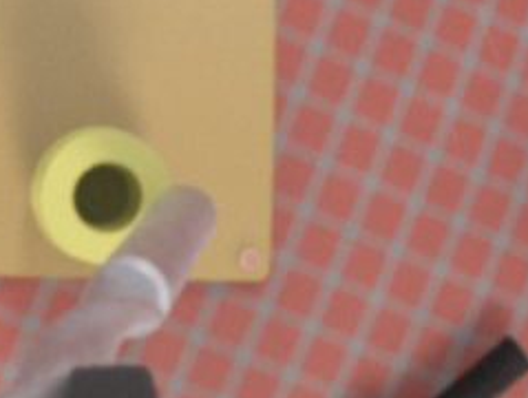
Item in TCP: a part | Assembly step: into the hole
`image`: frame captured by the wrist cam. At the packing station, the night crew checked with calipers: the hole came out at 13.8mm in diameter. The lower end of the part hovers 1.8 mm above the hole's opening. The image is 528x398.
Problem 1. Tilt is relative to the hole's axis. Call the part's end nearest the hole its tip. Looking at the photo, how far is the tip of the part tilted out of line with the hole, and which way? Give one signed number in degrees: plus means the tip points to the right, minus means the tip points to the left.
16°
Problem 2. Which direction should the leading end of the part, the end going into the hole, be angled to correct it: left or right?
left
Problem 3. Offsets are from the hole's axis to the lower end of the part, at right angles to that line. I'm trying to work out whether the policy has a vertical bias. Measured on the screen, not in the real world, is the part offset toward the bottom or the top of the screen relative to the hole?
Bottom
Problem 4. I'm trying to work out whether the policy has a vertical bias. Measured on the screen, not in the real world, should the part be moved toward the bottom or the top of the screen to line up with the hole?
Top
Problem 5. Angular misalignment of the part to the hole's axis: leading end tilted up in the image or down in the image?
Up
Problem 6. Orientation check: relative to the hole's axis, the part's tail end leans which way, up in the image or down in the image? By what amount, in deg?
10° down
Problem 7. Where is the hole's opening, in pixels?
(107,197)
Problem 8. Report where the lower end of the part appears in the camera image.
(185,215)
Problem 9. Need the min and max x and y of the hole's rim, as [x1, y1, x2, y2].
[72, 162, 142, 232]
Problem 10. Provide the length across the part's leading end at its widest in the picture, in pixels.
52
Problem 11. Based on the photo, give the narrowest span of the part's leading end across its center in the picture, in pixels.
50
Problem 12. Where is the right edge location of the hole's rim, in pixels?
(142,197)
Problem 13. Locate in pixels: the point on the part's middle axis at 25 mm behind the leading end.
(163,246)
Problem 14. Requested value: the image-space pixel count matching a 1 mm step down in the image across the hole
5.1
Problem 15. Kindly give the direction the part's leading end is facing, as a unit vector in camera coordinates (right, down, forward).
[0.30, -0.17, 0.94]
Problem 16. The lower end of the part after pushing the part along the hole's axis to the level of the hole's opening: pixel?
(184,215)
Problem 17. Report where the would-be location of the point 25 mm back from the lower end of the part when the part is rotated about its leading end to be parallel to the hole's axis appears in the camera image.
(203,220)
